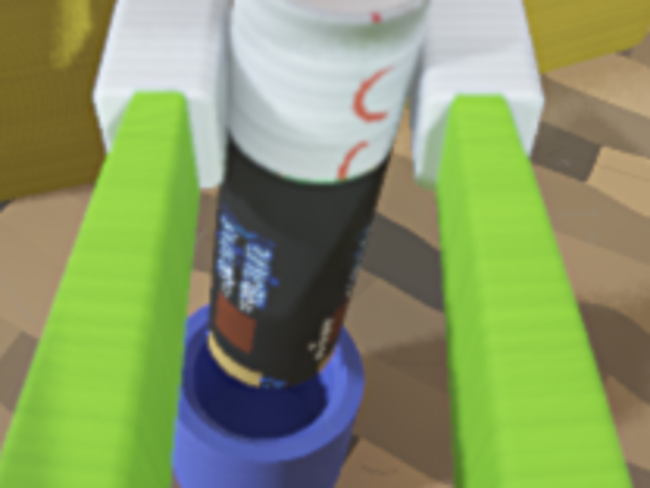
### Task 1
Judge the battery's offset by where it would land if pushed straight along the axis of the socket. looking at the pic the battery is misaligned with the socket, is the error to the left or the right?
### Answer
to the right
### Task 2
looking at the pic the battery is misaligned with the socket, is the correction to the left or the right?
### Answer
to the left
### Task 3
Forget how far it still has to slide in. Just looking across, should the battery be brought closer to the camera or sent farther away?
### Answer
closer
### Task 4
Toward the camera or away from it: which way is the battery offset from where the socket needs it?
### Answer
Away
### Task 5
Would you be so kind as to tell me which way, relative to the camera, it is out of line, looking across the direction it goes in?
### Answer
Away from the camera
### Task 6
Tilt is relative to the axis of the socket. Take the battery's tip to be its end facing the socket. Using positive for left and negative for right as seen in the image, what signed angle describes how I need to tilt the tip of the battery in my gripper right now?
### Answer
-3°
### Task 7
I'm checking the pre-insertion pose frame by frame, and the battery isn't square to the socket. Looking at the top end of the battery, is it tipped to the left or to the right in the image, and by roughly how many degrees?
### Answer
To the right, about 3°
